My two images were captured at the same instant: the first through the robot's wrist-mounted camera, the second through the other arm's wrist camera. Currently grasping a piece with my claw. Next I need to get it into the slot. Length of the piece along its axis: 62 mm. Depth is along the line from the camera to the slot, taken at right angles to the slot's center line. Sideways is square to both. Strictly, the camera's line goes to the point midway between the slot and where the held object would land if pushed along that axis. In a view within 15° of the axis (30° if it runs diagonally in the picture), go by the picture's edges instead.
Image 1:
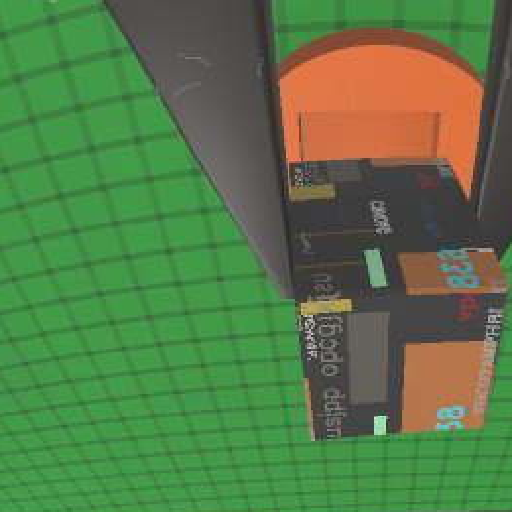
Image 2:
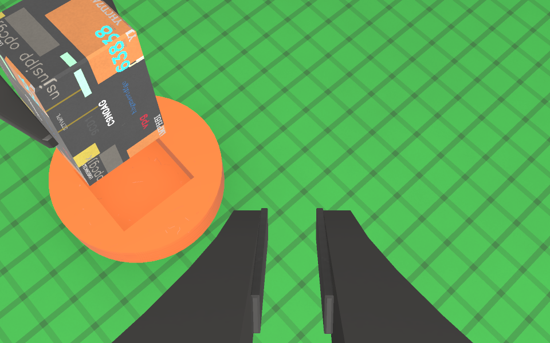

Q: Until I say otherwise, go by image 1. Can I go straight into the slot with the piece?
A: No. Swing the piece's back end 4° left and 6° away from the camera, pivoting on its tip. Move the piece 0.1 cm right and 0.6 cm away from the camera. Then slide it straight in.
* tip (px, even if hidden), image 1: [368, 220]
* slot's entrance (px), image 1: [368, 167]
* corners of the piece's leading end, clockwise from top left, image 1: [293, 164], [441, 157], [432, 272], [303, 280]
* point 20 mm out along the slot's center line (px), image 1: [371, 200]
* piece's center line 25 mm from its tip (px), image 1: [379, 268]
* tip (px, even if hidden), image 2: [103, 131]
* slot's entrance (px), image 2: [133, 173]
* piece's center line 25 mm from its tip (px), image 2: [86, 95]
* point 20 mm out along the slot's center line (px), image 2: [124, 156]
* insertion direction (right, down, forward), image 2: [-0.01, 0.39, 0.92]
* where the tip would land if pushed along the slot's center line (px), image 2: [123, 167]
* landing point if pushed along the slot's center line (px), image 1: [363, 152]

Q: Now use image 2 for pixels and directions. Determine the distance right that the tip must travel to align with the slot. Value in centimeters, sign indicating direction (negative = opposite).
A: +0.3
